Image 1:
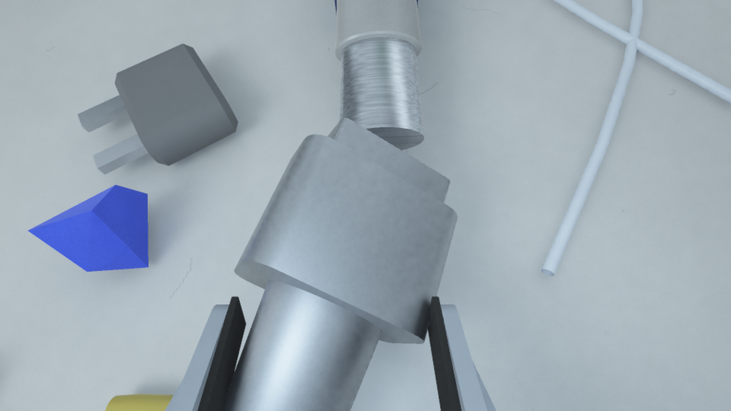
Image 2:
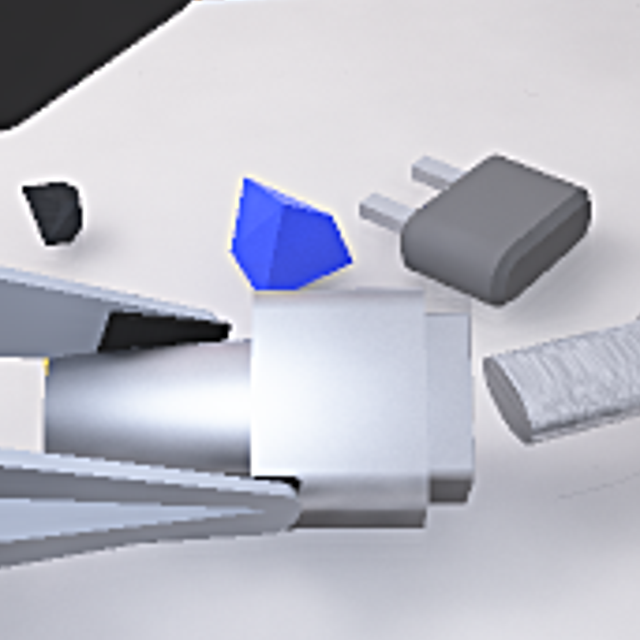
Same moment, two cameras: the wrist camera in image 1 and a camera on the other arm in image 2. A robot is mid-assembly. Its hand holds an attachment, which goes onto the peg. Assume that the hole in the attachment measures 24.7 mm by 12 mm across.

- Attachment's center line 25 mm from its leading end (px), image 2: [341, 410]
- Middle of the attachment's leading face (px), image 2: [468, 409]
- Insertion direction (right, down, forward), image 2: [0.94, -0.25, 0.24]
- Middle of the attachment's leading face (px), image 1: [381, 164]
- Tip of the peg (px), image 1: [381, 140]
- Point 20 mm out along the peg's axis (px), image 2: [413, 424]
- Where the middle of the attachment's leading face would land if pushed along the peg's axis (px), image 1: [381, 140]
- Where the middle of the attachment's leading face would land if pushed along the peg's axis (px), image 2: [507, 399]
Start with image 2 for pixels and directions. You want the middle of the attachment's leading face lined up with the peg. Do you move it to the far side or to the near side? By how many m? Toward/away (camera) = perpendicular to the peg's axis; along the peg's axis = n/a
0.0000 m
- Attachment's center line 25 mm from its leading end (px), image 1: [351, 243]
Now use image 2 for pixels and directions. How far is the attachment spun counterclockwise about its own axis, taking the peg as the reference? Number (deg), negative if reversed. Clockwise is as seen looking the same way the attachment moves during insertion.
-29.4
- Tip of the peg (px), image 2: [507, 400]
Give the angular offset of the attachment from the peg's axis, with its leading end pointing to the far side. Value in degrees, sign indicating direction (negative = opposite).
-13.9
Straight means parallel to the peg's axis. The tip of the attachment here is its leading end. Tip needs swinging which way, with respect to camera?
Away from the camera.
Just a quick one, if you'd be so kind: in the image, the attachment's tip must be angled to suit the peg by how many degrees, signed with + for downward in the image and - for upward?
-13.9°
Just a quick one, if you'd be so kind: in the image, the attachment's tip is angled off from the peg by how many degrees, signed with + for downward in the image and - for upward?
+13.9°
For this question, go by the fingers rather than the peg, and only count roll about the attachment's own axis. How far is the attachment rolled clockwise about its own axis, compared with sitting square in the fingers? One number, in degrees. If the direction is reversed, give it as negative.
25.3
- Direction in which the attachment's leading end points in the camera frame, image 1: [0.33, -0.84, 0.42]
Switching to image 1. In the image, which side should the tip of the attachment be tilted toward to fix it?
Left
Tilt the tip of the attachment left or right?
Left
